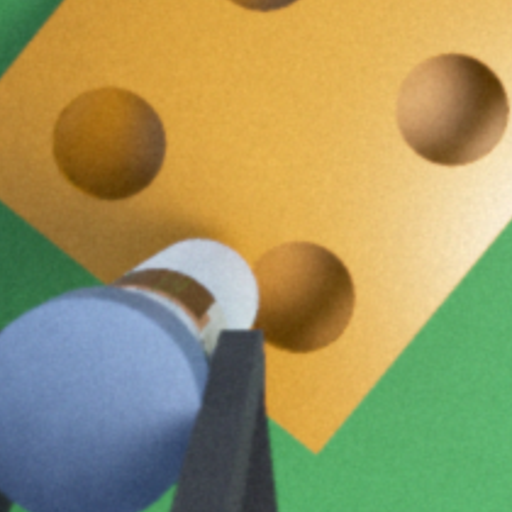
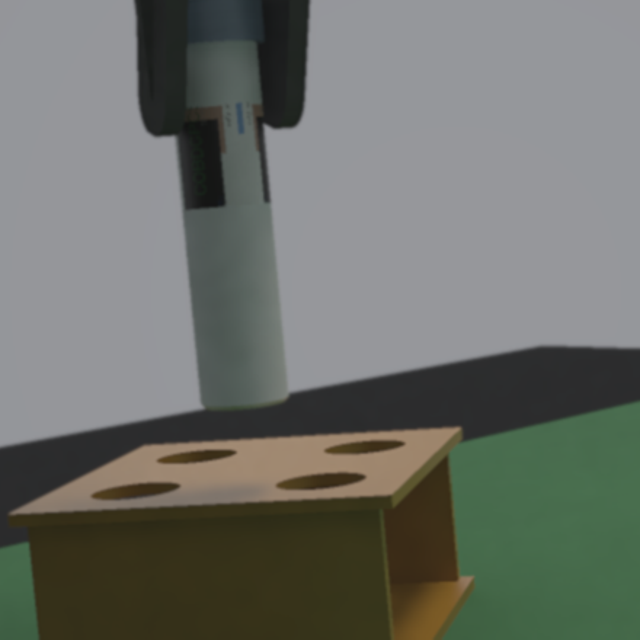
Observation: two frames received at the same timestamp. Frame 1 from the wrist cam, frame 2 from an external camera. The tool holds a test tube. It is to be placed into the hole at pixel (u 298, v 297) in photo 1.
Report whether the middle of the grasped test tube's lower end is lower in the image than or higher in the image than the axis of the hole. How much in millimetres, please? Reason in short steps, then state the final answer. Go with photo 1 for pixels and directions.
Leading end at [199, 297], hole at [298, 297]
Gap along the axis ≈ 20.5 mm
Pushed straight in, it lands at [214, 282]
Its miss has a component of 14.6 px toward the top of the picture
Scale that way ≈ 5.26 px/mm
Offset = 14.6 / 5.26 = 2.8 mm
So: higher, 2.8 mm
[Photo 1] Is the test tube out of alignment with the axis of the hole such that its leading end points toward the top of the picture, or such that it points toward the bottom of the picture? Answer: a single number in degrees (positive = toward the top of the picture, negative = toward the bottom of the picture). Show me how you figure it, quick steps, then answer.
Leading end at [199, 297]
50 mm back along its center line: [151, 345]
If it were straight, that would be at [151, 345]
The difference has a component of 0.0 px toward the bottom of the picture
At about 7.24 px/mm, that's 0.0 / 7.24 = 0.0 mm
Its rear end leans asin(0.0 / 50) = 0° that way
So: 0
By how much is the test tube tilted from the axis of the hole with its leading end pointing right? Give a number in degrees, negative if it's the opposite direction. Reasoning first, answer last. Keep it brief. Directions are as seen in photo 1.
Leading end at [199, 297]
50 mm back along its center line: [151, 345]
If it were straight, that would be at [151, 345]
The difference has a component of 0.0 px left
At about 7.31 px/mm, that's 0.0 / 7.31 = 0.0 mm
Its rear end leans asin(0.0 / 50) = 0° that way
So: 0
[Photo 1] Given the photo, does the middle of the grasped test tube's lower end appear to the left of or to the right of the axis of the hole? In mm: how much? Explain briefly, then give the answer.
Leading end at [199, 297], hole at [298, 297]
Gap along the axis ≈ 20.5 mm
Pushed straight in, it lands at [214, 282]
Its miss has a component of 84.6 px left
Scale that way ≈ 5.29 px/mm
Offset = 84.6 / 5.29 = 16.0 mm
So: left, 16.0 mm
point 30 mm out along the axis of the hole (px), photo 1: [288, 321]
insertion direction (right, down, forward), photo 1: [-0.02, -0.05, 1.00]
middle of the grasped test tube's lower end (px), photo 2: [245, 403]
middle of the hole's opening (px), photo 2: [321, 481]
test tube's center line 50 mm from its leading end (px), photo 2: [224, 187]
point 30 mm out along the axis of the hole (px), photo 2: [309, 354]
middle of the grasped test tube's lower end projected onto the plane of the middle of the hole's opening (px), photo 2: [253, 490]
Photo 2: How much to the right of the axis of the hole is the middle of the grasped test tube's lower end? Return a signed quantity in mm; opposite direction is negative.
-15.8
